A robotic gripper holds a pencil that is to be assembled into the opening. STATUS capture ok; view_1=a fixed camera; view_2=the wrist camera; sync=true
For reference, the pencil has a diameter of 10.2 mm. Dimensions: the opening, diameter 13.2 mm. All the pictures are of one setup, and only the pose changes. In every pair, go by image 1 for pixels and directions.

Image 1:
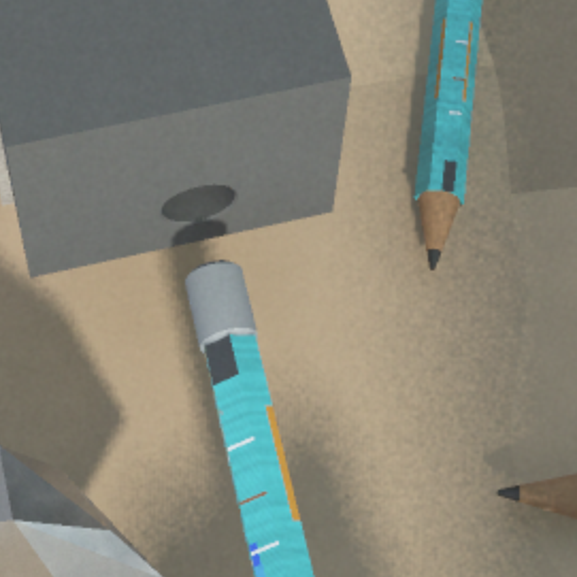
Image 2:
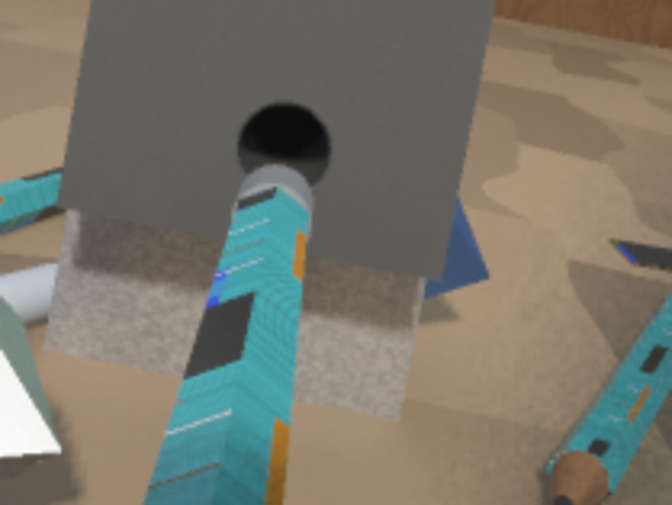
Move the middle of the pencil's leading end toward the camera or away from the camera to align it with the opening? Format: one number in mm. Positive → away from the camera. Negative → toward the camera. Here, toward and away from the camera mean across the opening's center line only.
-4.7

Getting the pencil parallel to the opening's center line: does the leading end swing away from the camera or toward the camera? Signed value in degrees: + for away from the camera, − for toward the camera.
-1

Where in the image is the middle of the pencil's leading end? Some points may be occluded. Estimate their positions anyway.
[212, 271]

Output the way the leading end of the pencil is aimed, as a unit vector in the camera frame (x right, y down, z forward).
[-0.24, -0.82, 0.52]

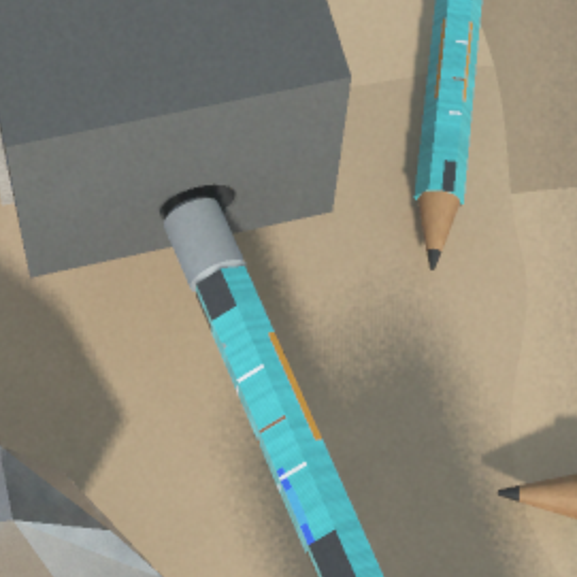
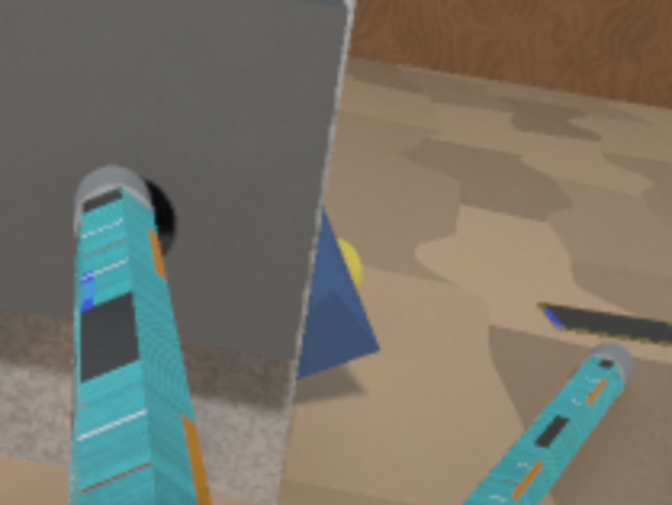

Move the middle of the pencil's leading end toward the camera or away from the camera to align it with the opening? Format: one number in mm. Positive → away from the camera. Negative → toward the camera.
3.6

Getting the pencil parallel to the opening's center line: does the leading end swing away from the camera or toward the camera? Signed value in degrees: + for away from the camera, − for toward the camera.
1

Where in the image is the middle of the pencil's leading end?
[189, 210]

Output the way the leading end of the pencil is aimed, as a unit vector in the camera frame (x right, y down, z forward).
[-0.40, -0.79, 0.47]

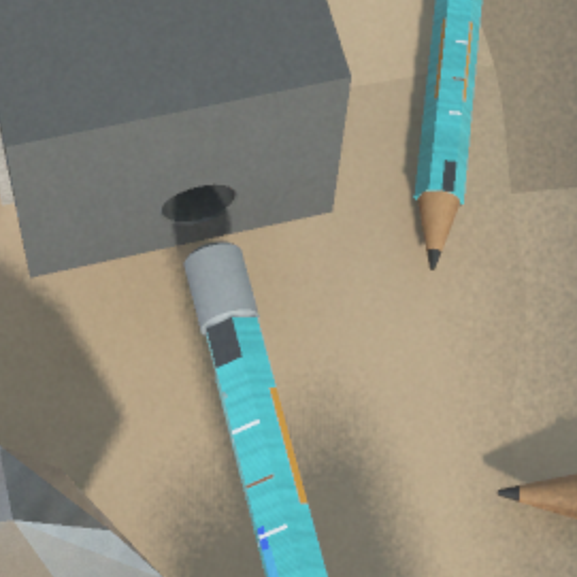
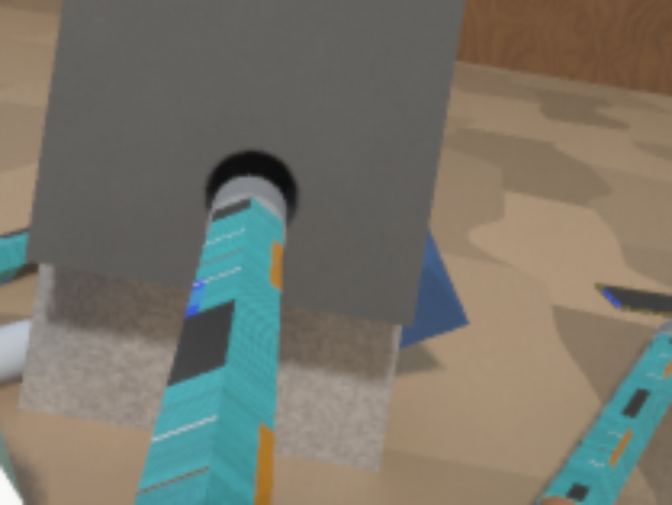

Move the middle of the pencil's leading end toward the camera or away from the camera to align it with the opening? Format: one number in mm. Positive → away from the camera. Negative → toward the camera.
0.0

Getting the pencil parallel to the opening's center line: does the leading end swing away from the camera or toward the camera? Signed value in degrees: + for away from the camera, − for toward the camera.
0

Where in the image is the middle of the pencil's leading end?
[211, 252]

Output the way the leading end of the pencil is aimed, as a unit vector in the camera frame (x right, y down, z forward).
[-0.27, -0.83, 0.50]

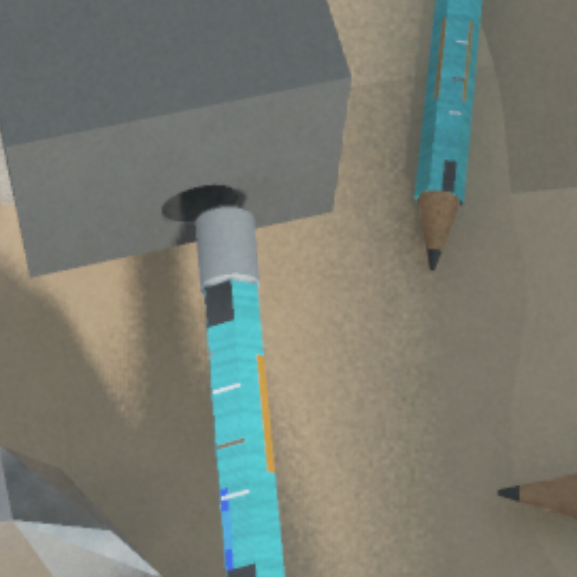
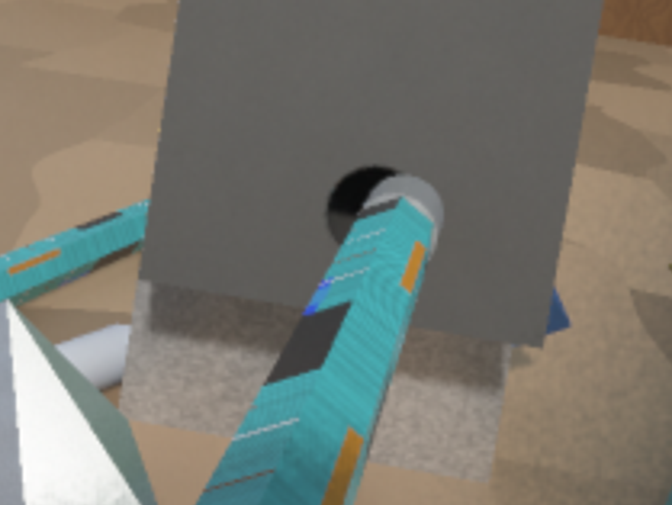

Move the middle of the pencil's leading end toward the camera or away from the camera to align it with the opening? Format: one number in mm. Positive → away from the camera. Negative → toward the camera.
1.8

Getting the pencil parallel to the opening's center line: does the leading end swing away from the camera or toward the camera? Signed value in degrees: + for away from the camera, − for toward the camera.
-2

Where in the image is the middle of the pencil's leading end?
[224, 216]

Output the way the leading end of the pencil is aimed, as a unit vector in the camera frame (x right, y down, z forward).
[-0.11, -0.84, 0.53]

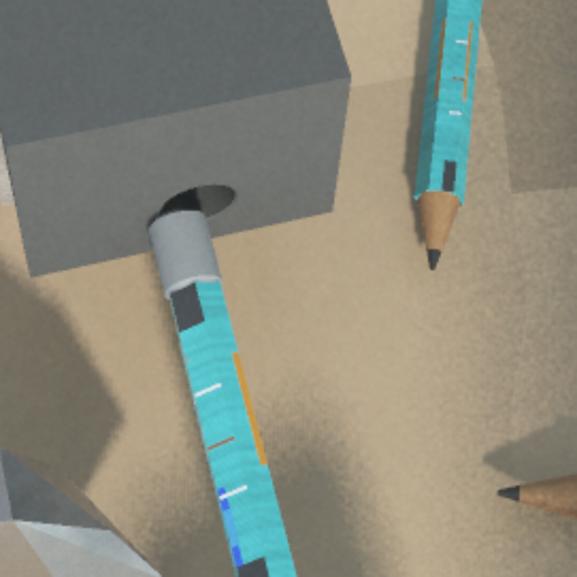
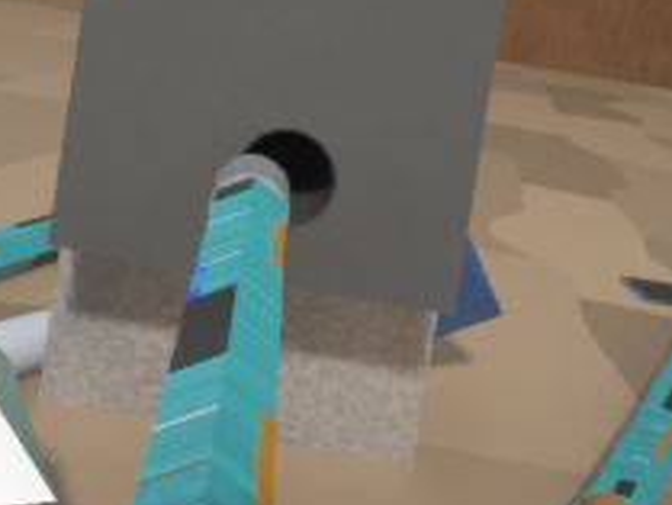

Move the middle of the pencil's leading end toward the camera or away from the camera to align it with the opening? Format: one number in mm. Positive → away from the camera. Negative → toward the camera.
-1.6

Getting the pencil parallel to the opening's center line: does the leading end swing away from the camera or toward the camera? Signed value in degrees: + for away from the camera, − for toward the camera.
1

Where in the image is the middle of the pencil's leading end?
[176, 219]

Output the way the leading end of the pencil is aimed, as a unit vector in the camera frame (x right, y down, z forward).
[-0.27, -0.84, 0.48]
